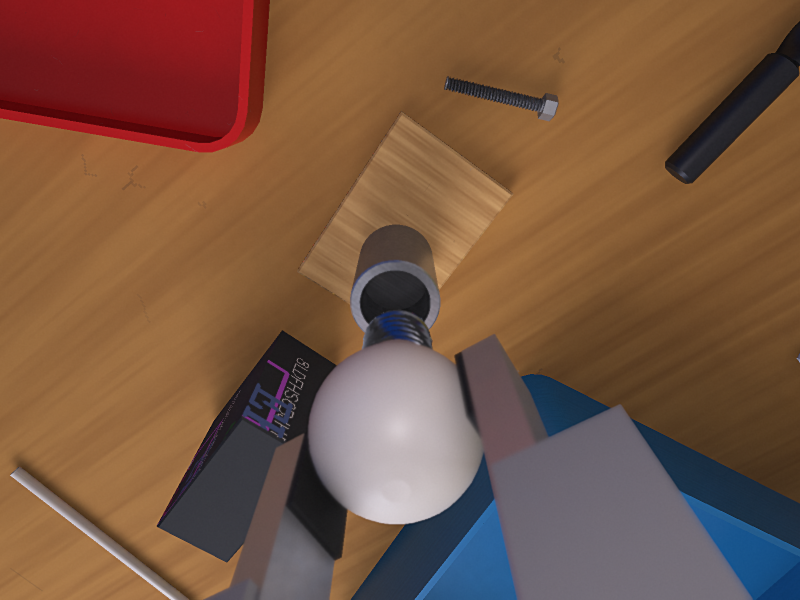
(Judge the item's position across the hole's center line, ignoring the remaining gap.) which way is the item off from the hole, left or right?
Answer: right
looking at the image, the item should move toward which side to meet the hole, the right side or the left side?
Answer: the left side
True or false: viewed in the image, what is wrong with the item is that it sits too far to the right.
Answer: True
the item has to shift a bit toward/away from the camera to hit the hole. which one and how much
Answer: toward, 5.9 mm
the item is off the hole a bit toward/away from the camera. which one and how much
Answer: away, 5.9 mm
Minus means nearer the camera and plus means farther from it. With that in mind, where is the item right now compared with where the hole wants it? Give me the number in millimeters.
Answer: +5.9 mm
